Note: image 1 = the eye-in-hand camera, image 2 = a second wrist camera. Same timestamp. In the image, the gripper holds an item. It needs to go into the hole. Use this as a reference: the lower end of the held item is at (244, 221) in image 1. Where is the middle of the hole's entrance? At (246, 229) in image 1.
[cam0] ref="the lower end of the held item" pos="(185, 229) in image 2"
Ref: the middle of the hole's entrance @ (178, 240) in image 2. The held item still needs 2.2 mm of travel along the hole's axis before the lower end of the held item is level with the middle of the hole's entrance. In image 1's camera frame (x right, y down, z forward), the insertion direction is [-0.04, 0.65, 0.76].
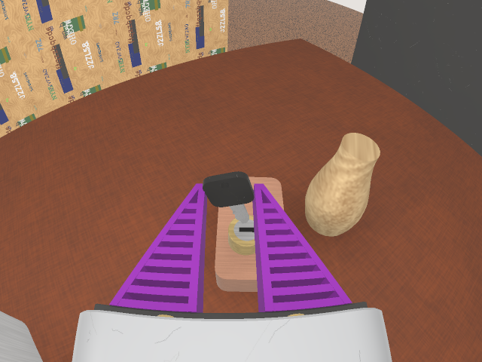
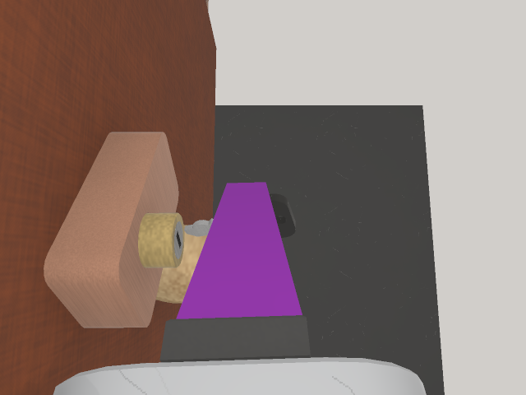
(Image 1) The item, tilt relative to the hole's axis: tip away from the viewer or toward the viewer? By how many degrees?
4.8° away

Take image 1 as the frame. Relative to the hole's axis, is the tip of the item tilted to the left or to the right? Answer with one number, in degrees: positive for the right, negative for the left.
15.4

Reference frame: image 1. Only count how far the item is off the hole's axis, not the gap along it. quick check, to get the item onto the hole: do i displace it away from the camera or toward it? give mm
toward the camera, 3.2 mm

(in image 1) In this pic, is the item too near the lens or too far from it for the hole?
Too far
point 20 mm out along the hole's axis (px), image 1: (249, 206)
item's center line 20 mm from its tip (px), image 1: (233, 200)
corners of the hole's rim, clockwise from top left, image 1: (239, 227), (254, 227), (254, 232), (239, 231)
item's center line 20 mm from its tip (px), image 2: (240, 222)
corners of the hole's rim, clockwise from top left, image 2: (177, 229), (181, 243), (179, 249), (176, 236)
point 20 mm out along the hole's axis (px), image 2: (237, 240)
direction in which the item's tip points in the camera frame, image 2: [-0.96, 0.15, 0.23]
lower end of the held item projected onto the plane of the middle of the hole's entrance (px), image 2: (179, 229)
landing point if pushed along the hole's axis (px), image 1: (243, 223)

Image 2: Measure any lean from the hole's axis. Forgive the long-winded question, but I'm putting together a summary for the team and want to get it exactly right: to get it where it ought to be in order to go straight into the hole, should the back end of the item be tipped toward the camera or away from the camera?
Away

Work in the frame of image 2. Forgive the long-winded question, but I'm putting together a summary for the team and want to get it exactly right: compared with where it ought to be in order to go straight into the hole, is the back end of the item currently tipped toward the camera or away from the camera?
Toward
